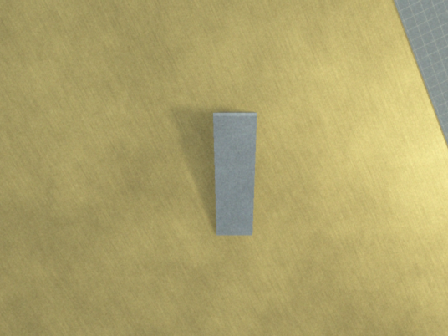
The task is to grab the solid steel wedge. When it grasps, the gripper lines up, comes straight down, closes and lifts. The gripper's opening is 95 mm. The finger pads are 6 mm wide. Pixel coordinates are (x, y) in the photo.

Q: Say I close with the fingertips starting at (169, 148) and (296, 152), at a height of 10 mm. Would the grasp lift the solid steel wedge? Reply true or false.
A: true
